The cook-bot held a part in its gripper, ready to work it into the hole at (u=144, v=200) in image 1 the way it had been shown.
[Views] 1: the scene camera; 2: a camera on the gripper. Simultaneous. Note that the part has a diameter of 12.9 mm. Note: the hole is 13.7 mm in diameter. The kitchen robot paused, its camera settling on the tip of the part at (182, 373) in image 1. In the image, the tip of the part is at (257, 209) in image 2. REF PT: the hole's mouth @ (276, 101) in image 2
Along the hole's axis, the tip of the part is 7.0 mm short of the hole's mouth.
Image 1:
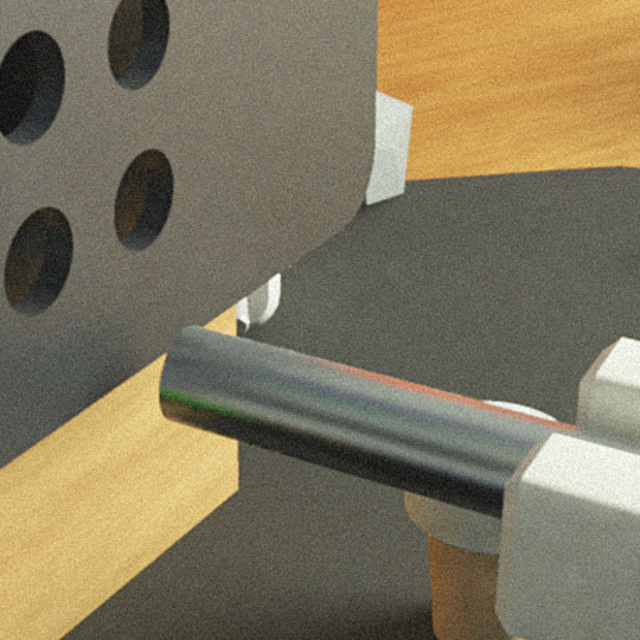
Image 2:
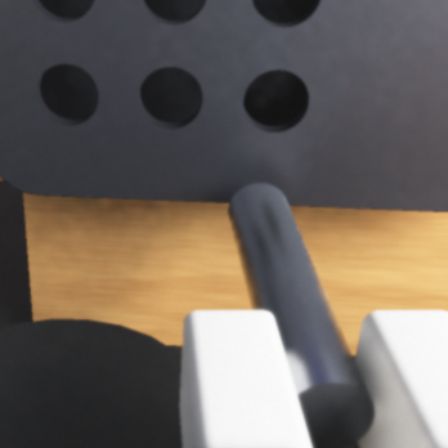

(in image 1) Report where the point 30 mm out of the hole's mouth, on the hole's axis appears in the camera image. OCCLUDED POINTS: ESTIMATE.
(350, 250)
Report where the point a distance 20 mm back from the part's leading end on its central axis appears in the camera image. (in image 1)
(323, 412)
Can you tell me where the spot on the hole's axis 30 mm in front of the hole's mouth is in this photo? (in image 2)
(292, 153)
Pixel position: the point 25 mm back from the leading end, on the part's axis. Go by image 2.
(278, 273)
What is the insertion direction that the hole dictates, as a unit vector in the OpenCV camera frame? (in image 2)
[0.08, -0.45, 0.89]
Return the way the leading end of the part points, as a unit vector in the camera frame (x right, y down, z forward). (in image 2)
[-0.01, -0.48, 0.88]
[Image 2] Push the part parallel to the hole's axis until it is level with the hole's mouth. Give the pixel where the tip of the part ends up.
(255, 196)
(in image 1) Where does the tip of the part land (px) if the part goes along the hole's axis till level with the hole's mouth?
(138, 359)
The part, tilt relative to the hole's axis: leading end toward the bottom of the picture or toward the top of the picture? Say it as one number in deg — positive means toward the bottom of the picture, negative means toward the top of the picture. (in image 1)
1
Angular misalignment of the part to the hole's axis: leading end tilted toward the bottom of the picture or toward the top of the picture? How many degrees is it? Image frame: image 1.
1° down
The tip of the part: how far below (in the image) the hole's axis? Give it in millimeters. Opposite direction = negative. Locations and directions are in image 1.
20.4
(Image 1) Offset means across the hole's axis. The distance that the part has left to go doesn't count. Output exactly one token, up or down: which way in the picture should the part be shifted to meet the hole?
up
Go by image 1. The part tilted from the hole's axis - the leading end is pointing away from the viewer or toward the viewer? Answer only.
toward
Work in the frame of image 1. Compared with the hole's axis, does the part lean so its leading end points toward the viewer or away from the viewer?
toward
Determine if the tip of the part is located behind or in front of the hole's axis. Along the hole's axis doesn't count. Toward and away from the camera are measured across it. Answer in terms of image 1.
behind
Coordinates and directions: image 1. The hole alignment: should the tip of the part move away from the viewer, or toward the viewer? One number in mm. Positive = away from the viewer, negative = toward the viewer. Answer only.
-9.0
